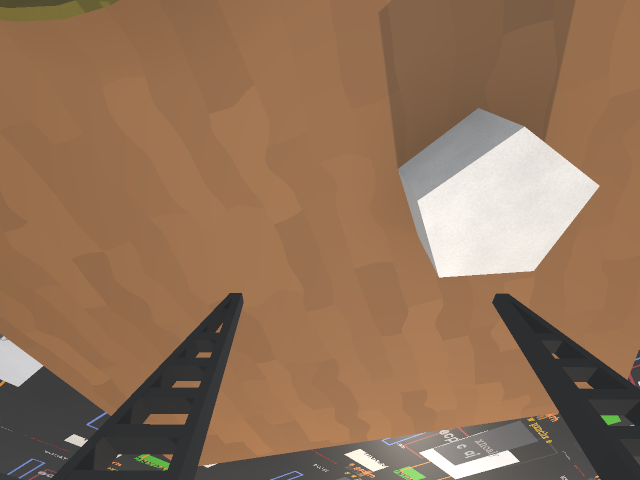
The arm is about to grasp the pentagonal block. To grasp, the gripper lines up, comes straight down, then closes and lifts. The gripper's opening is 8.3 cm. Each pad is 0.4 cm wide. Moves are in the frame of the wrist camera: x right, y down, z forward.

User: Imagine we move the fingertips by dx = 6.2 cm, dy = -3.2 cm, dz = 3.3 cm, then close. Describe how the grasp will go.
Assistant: It's held firmly, and lifts cleanly.

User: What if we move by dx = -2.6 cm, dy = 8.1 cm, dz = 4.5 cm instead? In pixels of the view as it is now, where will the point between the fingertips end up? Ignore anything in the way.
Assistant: [298, 447]
